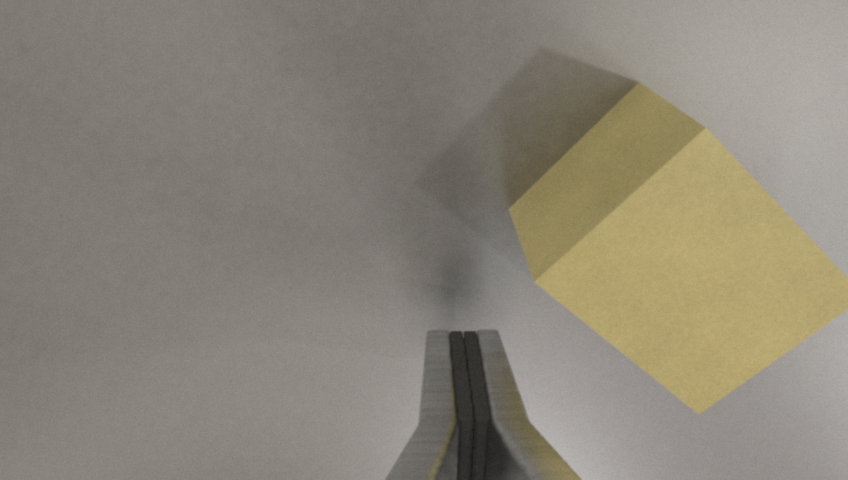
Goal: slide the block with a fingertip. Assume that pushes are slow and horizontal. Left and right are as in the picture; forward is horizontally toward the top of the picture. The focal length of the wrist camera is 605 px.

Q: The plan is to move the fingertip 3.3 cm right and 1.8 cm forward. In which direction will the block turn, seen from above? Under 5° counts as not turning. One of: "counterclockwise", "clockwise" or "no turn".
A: counterclockwise

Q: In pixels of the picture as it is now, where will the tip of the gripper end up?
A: [633, 287]

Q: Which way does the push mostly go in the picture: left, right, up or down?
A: right

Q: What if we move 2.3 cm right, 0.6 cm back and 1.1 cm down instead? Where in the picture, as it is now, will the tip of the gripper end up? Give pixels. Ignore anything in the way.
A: [558, 354]

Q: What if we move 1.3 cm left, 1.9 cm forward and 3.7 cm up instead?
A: [388, 431]

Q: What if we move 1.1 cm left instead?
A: [405, 366]
